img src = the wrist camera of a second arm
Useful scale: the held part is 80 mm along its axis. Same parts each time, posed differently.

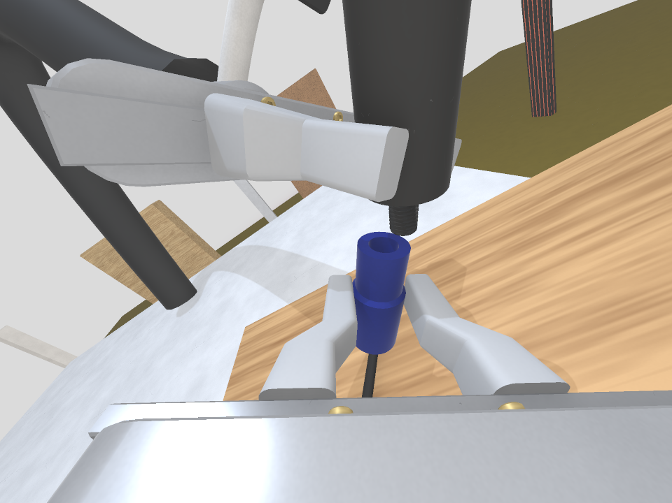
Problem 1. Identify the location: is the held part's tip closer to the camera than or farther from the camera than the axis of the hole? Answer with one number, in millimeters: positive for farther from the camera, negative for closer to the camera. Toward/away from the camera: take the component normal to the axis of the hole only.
8
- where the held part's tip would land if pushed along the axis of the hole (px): (402, 235)

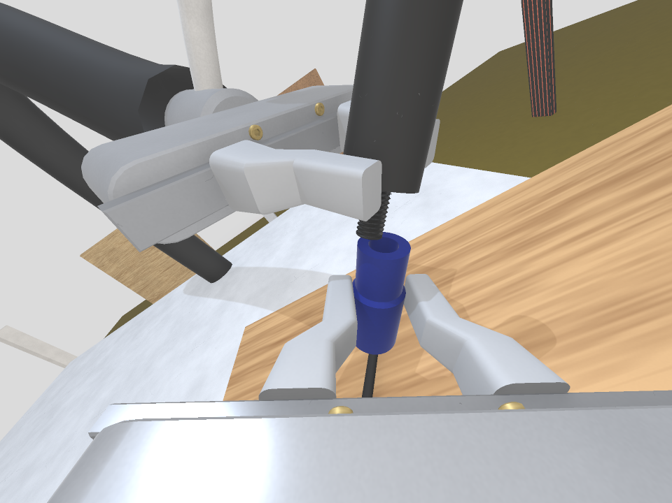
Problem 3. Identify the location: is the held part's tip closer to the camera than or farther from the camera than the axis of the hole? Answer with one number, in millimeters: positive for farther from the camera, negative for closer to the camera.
3
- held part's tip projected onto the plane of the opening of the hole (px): (368, 238)

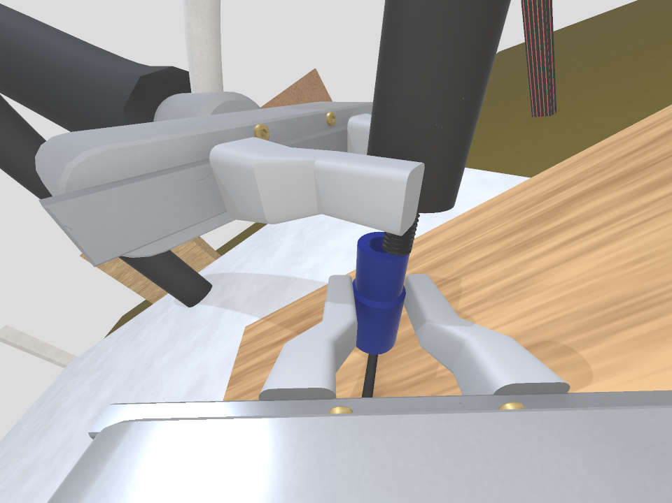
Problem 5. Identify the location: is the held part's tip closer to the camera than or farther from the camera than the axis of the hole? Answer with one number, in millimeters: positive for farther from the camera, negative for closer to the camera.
-2
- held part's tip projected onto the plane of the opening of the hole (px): (396, 250)

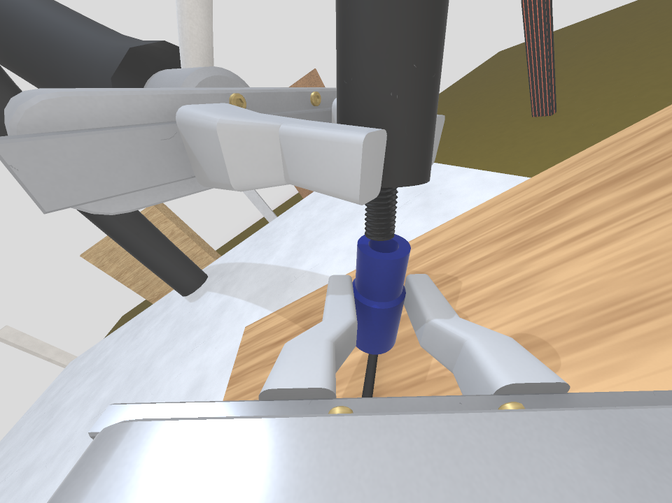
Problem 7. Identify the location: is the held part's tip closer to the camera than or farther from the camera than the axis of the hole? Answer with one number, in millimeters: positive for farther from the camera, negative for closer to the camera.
-3
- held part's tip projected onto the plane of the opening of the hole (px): (378, 248)

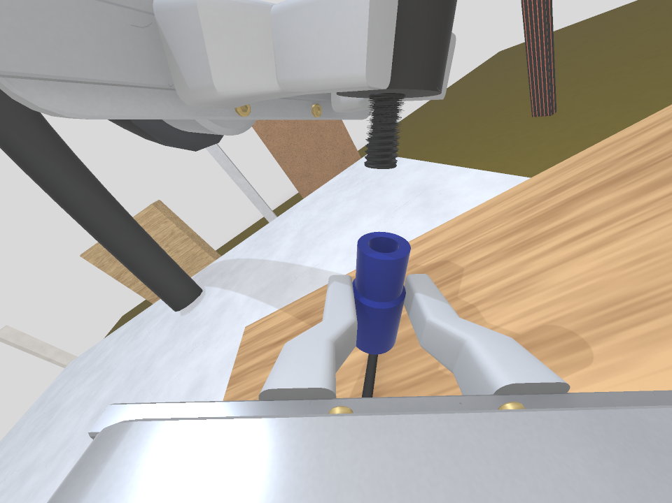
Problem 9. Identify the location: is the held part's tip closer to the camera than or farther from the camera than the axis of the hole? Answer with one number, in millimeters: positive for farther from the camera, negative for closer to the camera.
2
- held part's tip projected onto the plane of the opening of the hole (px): (373, 240)

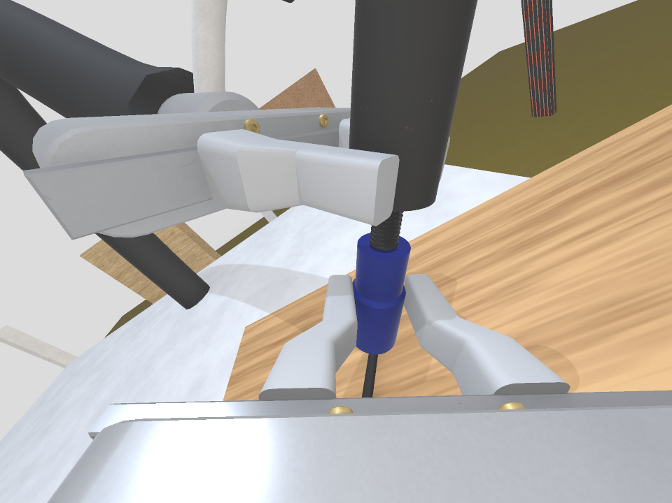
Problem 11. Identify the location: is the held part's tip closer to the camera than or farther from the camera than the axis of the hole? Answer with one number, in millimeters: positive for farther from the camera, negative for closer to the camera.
0
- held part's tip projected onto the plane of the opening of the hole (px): (383, 244)

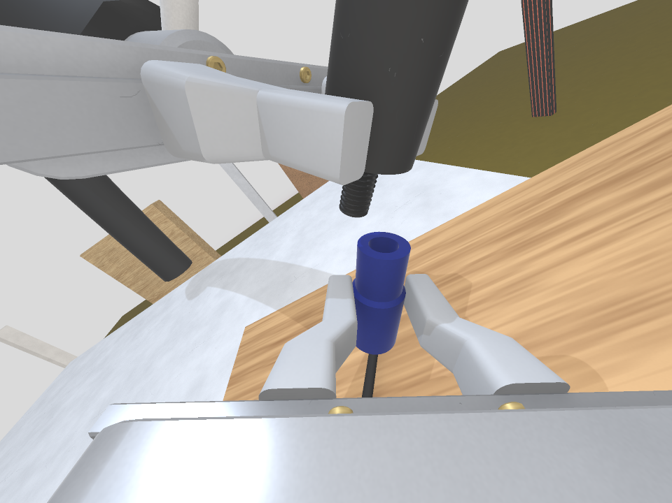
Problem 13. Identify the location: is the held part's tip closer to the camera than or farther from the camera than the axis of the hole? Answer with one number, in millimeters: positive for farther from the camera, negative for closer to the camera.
0
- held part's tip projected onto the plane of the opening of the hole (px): (352, 241)

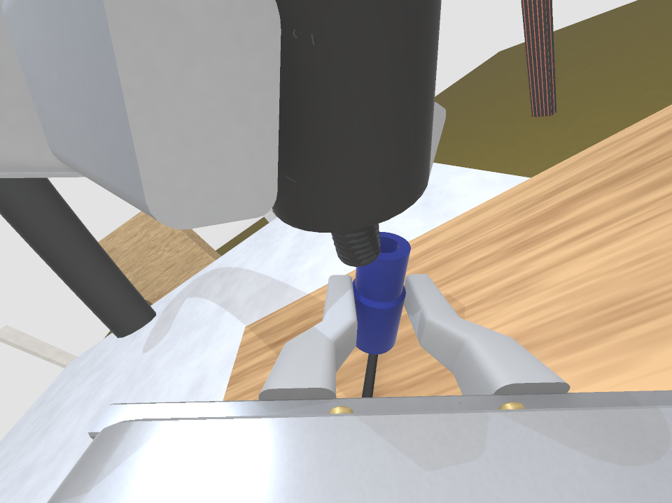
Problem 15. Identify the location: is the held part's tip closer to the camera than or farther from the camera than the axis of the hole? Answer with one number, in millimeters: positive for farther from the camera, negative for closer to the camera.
-27
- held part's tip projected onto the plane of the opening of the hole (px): (356, 296)
